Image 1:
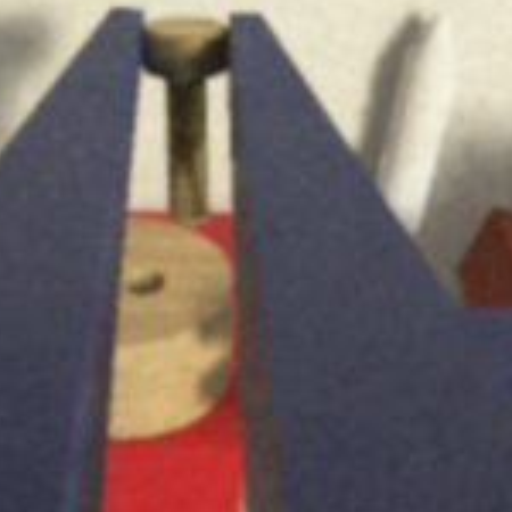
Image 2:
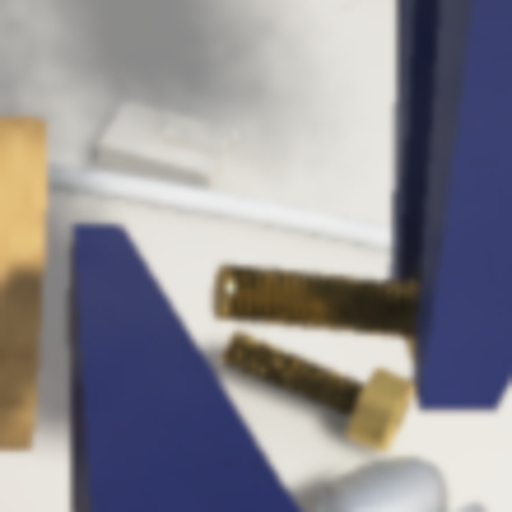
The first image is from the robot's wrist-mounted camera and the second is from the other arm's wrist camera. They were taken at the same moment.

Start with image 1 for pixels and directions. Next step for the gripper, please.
Tilt the held bolt's tail end 6° to the near side, pivoting on its tip. Shift the held bolt 6.9 mm left and 8.4 mm to the far side. Then guide it straight in.
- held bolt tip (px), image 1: [188, 215]
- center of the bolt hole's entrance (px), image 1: [143, 281]
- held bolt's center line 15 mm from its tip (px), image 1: [186, 114]
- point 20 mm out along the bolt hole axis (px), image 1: [139, 169]
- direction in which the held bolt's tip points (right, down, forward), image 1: [-0.01, 0.97, 0.26]
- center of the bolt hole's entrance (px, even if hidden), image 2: [36, 297]
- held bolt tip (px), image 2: [218, 291]
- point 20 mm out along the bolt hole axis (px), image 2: [228, 305]
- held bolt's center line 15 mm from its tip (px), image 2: [363, 306]
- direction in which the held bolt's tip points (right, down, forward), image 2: [-0.98, -0.10, -0.20]
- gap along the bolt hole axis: 17.3 mm
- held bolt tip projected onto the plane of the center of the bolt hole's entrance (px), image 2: [41, 284]
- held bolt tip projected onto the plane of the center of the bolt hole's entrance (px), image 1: [189, 313]
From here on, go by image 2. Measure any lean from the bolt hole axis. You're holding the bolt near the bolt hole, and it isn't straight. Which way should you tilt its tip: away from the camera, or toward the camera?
away
